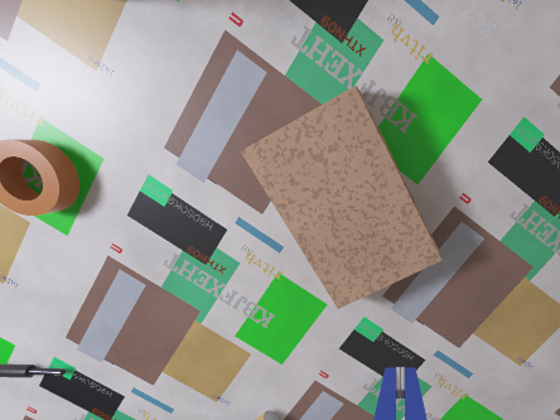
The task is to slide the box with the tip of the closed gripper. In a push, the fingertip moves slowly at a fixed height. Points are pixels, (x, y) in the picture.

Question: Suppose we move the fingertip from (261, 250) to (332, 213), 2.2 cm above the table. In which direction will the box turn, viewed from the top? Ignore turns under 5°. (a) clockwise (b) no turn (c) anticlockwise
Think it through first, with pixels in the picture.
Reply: In the picture, it goes mostly right.
The center of mass is at (348, 204).
The push's line passes through the center of mass.
Pushing right, through the center of mass, slides it with almost no turn.
Answer: b
